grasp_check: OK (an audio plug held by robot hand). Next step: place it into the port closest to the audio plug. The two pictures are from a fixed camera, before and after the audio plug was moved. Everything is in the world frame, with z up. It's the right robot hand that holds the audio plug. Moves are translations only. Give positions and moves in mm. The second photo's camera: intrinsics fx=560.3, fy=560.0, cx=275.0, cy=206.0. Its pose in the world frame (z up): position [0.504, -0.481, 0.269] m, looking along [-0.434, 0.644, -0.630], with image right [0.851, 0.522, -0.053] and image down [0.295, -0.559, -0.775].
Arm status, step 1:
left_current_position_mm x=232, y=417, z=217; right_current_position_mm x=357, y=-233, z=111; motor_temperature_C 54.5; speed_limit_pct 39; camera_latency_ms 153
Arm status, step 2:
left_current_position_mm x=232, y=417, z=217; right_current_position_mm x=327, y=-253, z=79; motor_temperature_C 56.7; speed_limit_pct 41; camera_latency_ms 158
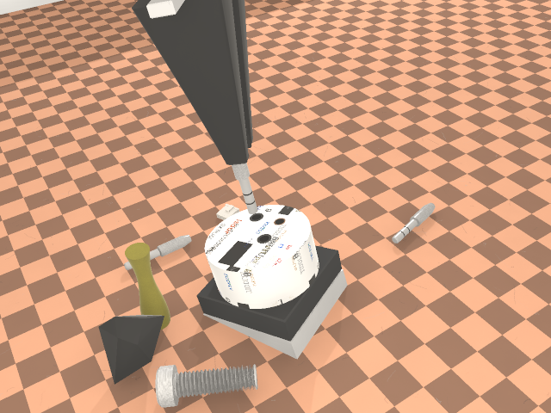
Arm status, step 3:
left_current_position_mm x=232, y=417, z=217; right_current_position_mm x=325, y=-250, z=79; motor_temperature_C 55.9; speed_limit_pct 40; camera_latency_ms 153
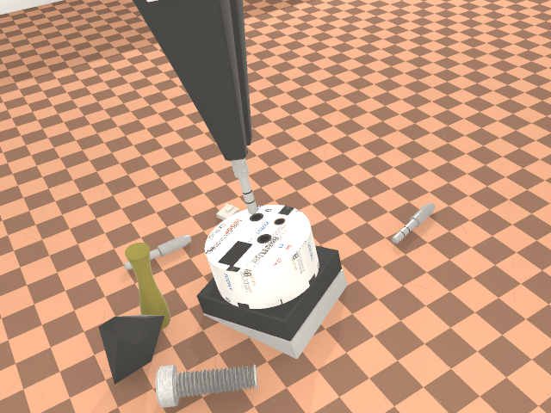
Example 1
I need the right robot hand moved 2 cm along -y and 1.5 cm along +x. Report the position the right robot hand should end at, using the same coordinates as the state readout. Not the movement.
x=340, y=-270, z=79
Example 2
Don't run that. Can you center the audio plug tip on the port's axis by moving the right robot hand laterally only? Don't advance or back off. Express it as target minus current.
x=3, y=-1, z=1
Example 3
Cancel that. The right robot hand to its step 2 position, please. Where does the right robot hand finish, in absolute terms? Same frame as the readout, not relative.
x=327, y=-253, z=79
